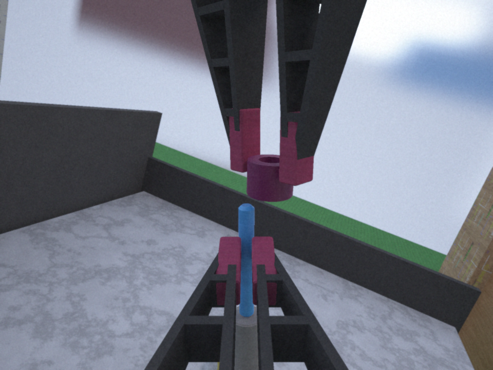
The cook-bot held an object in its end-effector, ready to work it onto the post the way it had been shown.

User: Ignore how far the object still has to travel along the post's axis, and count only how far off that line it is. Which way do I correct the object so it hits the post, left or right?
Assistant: left
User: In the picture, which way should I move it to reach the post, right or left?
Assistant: left
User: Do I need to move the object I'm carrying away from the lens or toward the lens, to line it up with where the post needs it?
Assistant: I need to move it toward the lens.
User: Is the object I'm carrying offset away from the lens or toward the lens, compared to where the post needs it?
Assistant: It's offset away from the lens.
